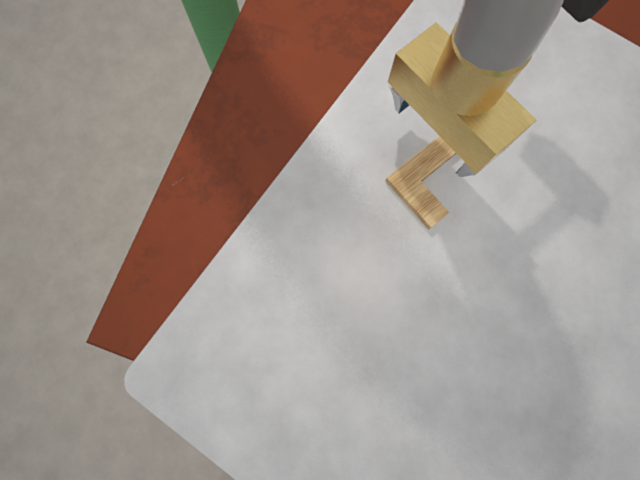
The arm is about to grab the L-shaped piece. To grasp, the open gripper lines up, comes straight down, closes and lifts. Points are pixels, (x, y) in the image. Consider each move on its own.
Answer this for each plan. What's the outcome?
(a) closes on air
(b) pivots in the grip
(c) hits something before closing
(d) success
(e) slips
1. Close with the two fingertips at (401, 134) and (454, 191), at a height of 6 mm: d
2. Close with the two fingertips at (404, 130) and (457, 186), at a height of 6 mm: d
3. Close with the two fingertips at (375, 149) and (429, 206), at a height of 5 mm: c
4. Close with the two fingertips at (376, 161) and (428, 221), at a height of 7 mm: c
